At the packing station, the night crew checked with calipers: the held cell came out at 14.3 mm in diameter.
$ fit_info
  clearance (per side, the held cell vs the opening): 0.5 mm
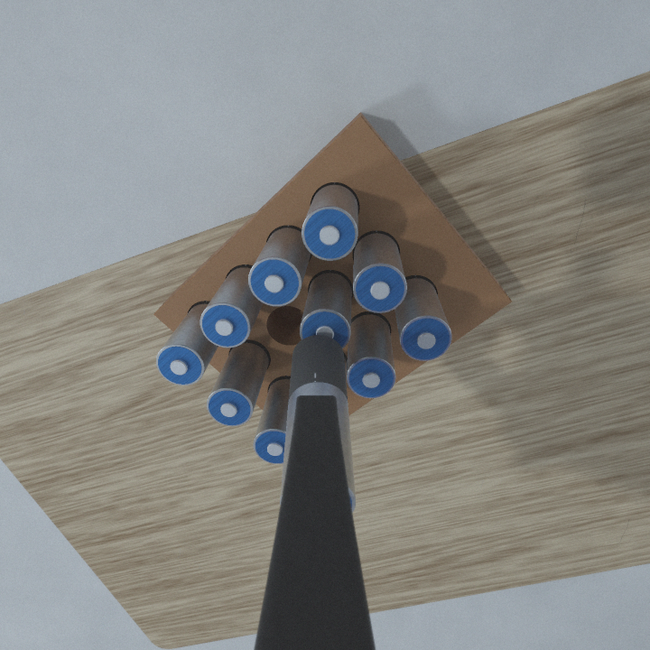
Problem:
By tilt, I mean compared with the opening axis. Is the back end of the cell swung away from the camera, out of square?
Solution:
Yes
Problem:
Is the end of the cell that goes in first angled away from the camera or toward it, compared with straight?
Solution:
toward
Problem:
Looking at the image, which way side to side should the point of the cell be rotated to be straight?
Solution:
Right
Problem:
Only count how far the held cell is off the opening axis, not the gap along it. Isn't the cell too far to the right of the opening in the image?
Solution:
Yes
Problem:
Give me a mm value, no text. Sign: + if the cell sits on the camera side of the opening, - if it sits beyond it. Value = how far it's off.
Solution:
10
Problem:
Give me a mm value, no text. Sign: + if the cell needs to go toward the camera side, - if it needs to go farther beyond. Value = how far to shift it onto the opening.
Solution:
-10
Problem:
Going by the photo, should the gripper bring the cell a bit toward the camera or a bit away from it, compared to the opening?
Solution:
A bit away from the camera, 10 mm.
